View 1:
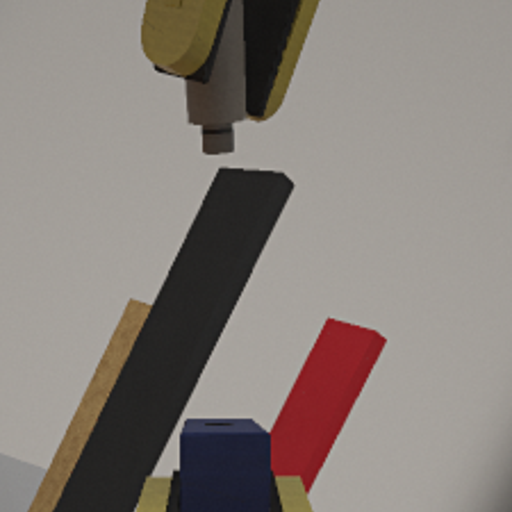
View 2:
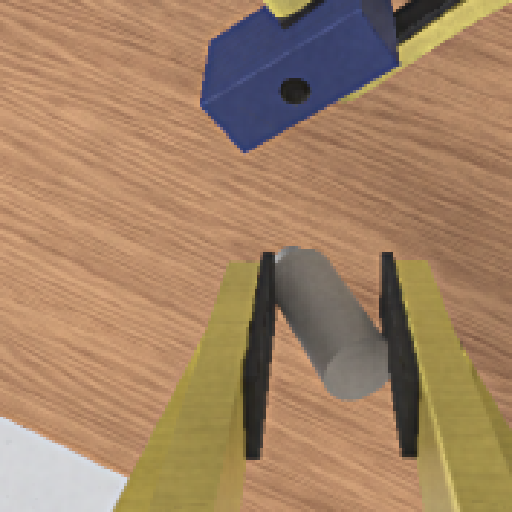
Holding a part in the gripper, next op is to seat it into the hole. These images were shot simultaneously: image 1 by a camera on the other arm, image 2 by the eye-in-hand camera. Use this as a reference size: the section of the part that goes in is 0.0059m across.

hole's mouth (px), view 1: x=218, y=424
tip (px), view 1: x=218, y=152
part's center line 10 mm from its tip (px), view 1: x=215, y=90
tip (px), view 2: x=289, y=260
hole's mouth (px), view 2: x=294, y=91
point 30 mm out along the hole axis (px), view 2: x=292, y=182
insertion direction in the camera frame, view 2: [-0.01, -0.69, 0.73]
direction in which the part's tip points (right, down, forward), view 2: [-0.37, -0.51, 0.77]
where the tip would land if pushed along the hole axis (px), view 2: x=294, y=90
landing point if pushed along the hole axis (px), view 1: x=220, y=424
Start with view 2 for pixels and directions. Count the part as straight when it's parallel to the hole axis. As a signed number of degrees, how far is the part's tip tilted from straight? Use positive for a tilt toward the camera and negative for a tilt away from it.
-11°
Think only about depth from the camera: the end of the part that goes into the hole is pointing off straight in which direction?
Away from the camera
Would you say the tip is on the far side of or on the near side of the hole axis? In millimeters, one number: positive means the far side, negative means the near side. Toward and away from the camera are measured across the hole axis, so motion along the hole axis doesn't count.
0
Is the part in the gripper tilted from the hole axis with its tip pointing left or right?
left
